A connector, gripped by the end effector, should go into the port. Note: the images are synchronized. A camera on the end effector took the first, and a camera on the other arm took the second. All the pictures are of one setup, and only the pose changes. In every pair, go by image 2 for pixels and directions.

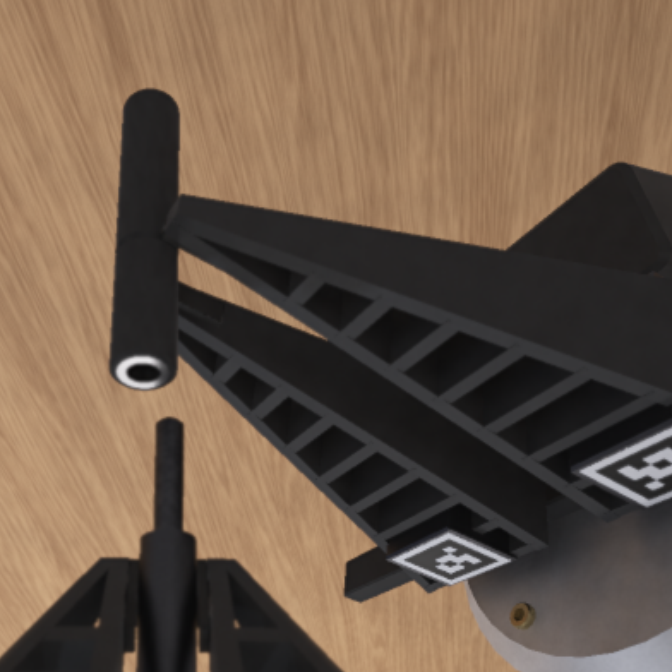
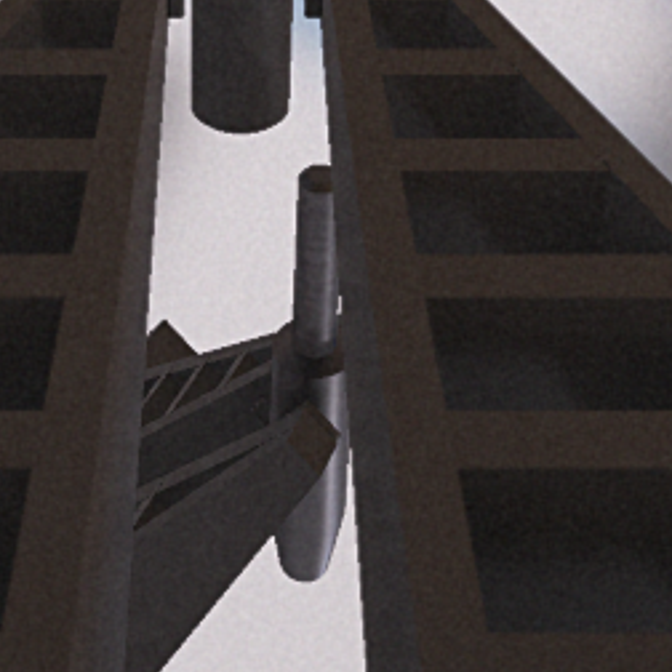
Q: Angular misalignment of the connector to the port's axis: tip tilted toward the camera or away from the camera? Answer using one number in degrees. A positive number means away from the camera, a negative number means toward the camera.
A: 0.0
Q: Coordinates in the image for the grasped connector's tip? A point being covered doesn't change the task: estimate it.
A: (321, 173)
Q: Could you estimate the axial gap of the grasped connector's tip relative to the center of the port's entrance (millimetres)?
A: 2 mm

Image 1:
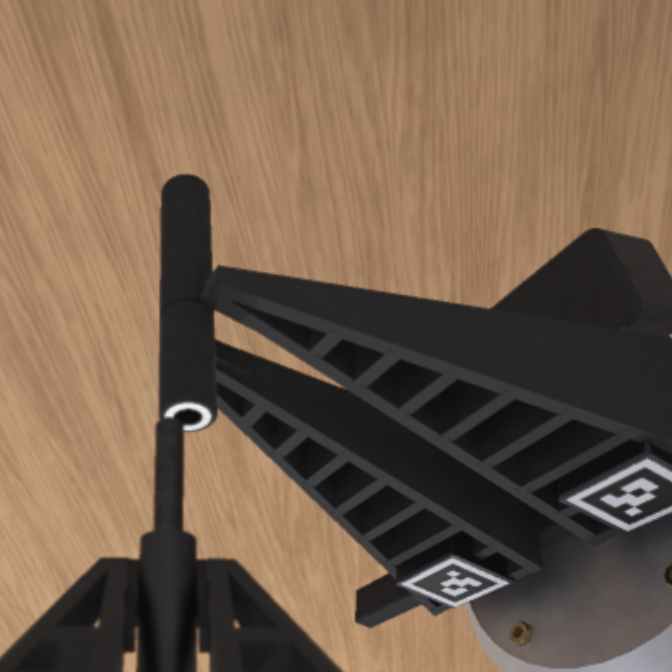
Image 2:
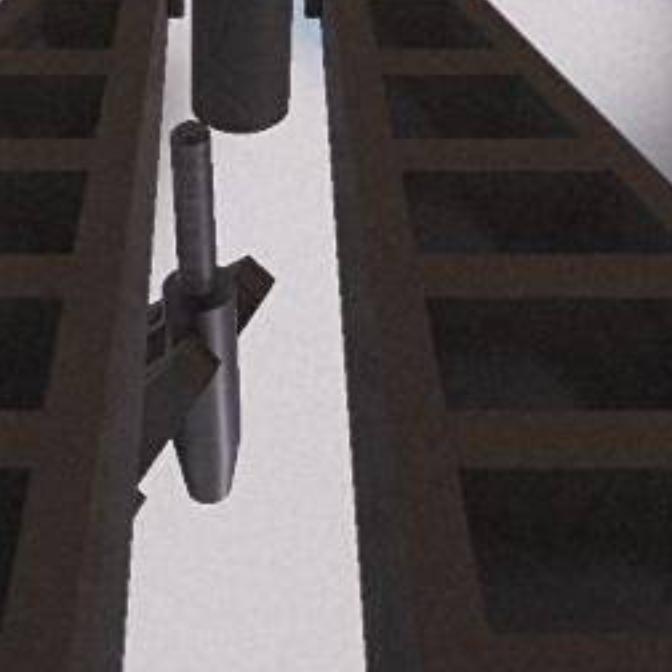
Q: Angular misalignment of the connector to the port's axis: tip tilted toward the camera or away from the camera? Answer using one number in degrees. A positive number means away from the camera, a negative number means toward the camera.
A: 1.0
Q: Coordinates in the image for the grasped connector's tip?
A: (189, 128)
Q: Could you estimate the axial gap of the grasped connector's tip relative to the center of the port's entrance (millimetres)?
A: 6 mm
